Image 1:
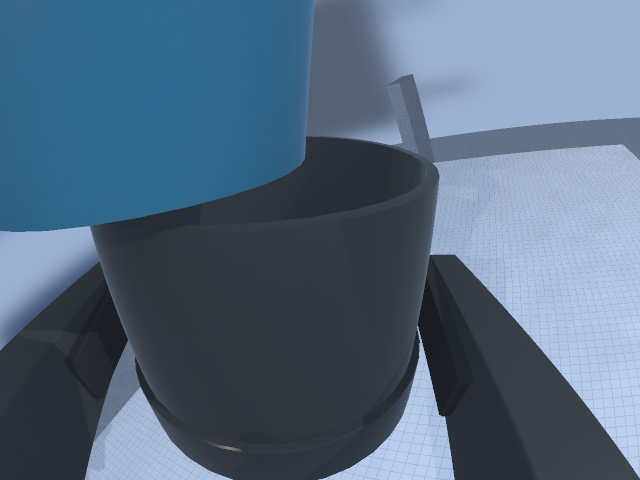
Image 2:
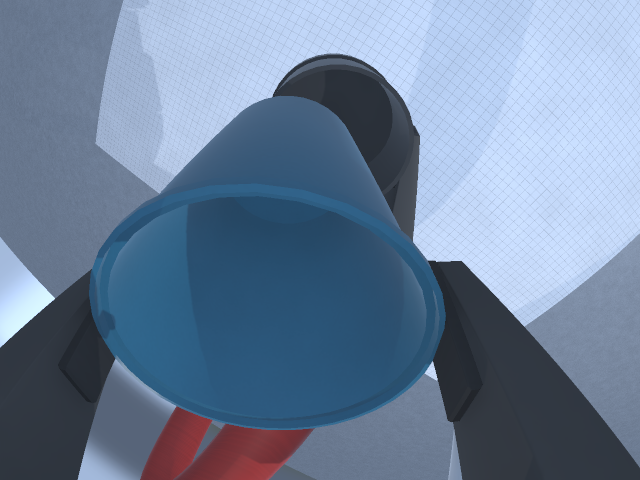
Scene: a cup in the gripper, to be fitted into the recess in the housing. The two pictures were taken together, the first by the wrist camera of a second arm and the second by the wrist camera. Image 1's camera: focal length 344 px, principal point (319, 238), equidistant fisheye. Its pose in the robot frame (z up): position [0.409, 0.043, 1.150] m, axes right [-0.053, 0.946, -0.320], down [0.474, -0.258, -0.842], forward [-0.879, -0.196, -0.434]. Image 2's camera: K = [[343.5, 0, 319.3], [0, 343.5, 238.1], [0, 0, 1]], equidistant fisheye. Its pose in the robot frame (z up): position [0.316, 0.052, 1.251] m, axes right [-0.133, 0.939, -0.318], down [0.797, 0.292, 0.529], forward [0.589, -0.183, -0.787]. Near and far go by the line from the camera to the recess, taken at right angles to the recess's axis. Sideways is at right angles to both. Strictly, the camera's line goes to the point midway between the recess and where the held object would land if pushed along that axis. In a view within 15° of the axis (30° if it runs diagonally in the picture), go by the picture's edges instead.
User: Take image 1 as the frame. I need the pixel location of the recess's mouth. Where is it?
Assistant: (260, 160)

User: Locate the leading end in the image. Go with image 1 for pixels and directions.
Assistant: (135, 161)

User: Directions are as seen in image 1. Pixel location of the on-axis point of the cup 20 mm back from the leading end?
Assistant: (128, 23)

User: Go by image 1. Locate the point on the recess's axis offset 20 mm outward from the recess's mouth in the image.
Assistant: (254, 34)

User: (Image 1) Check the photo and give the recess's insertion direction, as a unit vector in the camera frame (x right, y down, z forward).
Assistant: [0.01, 0.90, 0.43]

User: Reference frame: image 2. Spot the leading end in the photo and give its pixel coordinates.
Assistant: (286, 164)

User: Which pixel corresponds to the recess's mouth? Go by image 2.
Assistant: (337, 142)

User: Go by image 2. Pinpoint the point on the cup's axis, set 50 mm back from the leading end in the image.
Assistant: (274, 246)

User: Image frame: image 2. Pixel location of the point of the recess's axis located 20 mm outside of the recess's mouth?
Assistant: (340, 162)

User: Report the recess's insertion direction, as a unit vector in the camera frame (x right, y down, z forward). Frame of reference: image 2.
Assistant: [0.01, -0.55, 0.83]

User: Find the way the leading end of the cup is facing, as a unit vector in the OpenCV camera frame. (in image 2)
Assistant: [-0.03, -0.55, 0.83]

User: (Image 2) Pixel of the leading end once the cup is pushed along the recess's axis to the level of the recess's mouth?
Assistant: (287, 161)

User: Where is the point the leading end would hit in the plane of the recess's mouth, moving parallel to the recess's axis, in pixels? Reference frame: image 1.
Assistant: (138, 181)

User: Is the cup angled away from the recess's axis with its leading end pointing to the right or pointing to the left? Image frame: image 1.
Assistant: Left

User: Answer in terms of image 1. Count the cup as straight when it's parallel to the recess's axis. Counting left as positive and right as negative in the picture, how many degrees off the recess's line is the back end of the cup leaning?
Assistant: -2°

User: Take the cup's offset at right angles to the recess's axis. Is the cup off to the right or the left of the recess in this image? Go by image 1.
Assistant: The left

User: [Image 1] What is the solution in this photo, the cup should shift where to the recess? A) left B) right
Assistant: B

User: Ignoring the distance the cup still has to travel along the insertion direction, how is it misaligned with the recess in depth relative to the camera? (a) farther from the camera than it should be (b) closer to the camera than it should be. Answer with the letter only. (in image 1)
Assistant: b

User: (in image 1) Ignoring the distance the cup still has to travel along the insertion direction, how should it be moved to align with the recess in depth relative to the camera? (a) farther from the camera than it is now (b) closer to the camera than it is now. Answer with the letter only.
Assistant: a
